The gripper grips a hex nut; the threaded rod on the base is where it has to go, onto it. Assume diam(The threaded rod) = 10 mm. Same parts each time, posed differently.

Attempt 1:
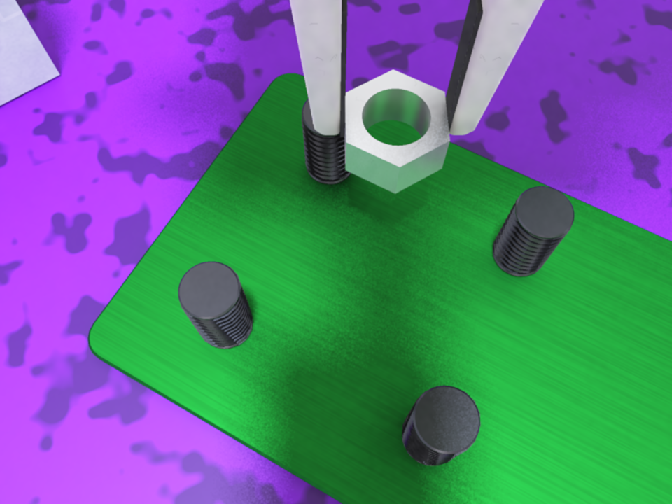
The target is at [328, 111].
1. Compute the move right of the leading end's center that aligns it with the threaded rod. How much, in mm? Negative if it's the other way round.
-11.2

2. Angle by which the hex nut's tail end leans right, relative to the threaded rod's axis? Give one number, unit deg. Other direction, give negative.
0
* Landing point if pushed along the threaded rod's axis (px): [391, 150]

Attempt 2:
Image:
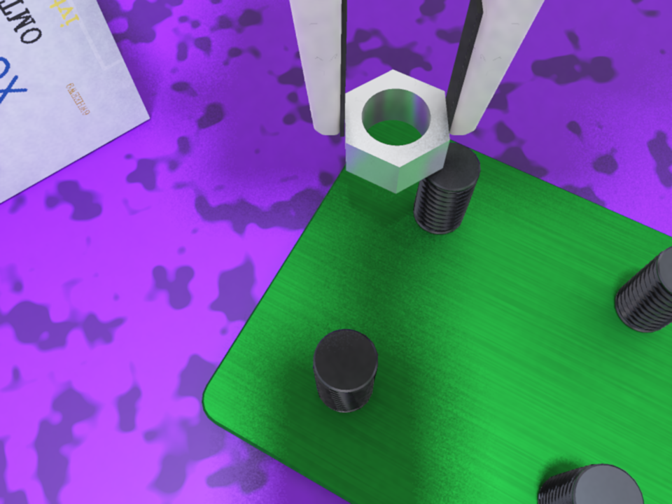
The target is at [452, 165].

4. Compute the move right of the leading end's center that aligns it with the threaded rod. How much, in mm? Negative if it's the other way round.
10.5

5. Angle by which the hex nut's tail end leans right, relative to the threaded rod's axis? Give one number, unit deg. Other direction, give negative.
-1
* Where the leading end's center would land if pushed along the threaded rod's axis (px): [392, 151]

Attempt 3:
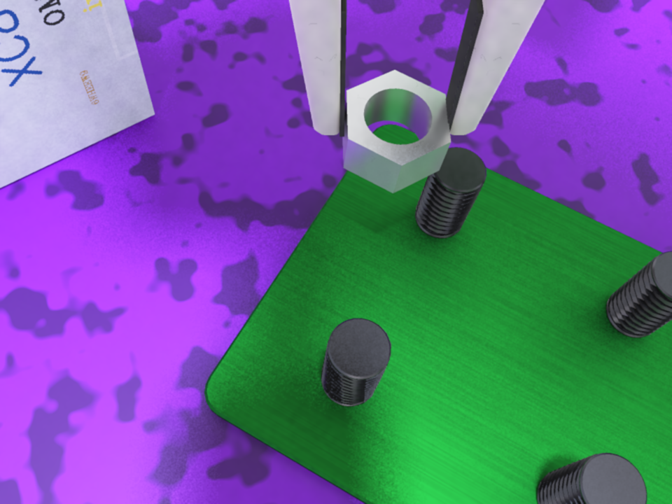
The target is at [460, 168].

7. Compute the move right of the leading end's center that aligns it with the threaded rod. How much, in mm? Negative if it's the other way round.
12.7

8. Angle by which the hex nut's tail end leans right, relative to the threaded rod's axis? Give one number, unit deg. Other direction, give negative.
1
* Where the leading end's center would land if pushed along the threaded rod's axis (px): [385, 161]

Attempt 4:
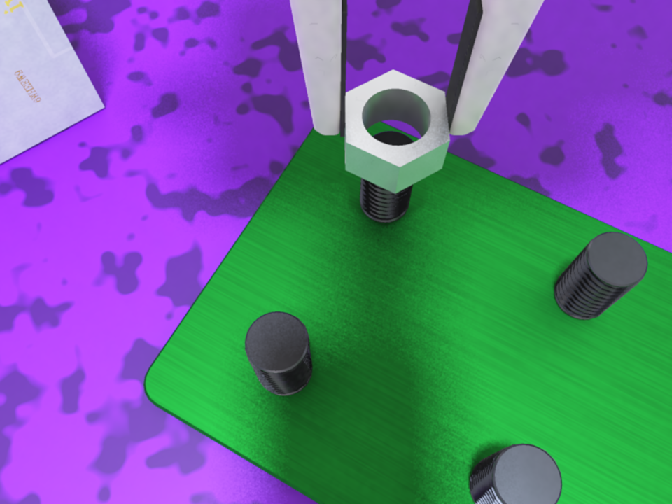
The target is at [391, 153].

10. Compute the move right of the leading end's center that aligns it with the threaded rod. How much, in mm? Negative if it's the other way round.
0.0

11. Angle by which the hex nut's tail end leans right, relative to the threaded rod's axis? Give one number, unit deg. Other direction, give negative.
0
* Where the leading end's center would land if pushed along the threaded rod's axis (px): [391, 153]

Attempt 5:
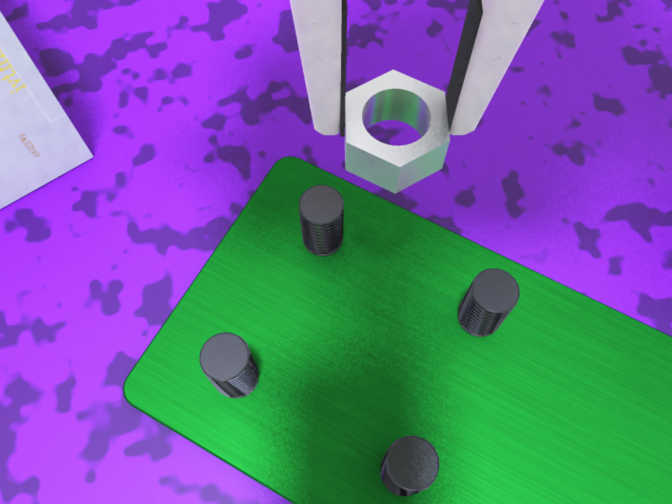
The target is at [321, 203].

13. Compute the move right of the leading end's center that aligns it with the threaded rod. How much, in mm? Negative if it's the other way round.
-12.9

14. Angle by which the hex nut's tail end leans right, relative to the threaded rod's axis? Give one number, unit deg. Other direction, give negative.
0
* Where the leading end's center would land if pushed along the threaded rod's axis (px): [380, 224]
